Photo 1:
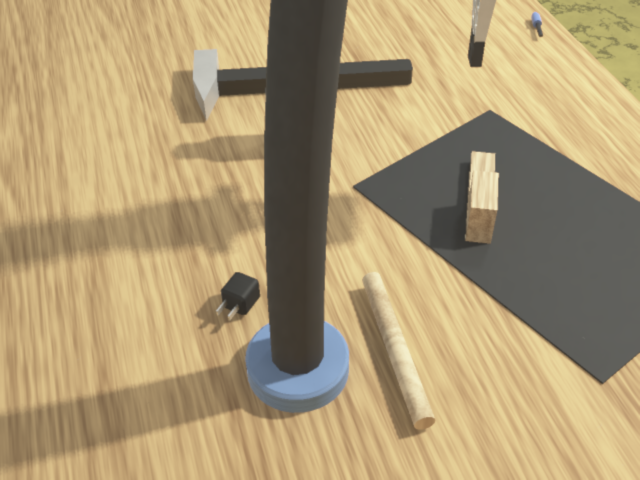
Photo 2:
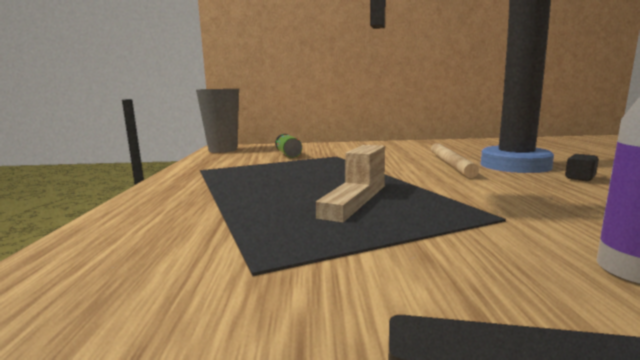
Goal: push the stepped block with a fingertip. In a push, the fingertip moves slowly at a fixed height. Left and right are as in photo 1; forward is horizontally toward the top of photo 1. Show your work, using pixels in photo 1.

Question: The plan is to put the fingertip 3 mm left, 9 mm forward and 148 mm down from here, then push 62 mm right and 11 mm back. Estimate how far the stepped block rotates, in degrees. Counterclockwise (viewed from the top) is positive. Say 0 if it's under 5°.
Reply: Center of mass: (481, 198)
Path: (453, 174) to (512, 180)
Looking along the push, its line passes 41 mm left of the center of mass.
Pushing on the left turns it clockwise.
Answer: -41
